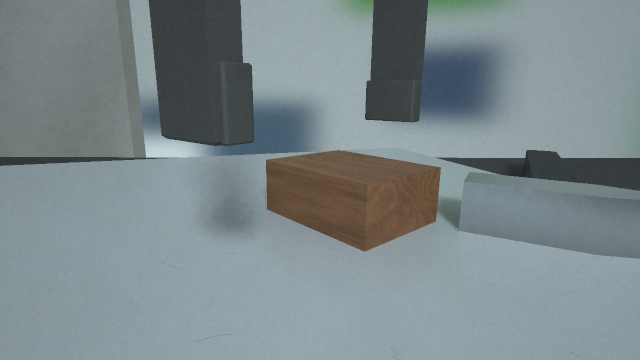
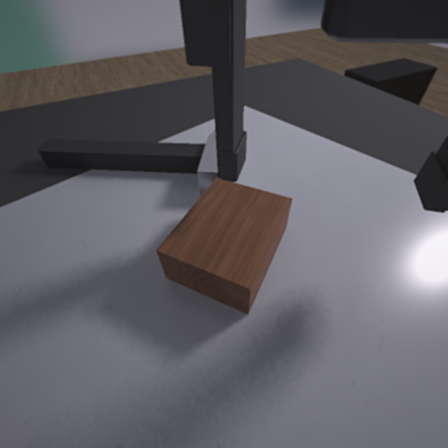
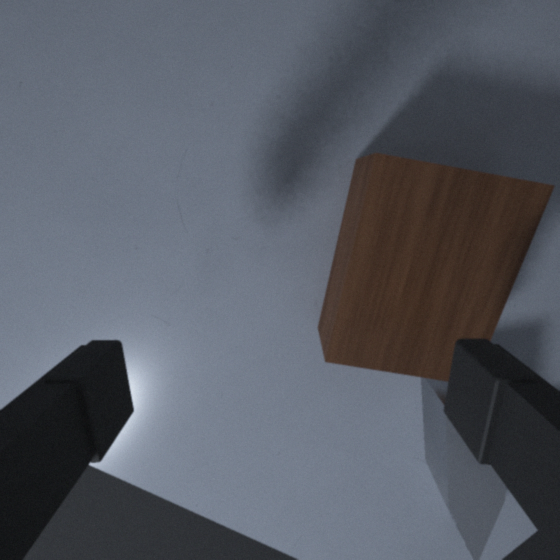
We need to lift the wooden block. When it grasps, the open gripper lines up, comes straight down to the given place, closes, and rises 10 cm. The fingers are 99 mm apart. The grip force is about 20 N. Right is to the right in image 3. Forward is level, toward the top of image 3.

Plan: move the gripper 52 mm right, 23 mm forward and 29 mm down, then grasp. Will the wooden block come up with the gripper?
Yes

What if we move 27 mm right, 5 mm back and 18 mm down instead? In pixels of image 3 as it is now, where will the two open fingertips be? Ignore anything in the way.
(227, 360) and (496, 359)

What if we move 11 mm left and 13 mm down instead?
(115, 354) and (397, 354)
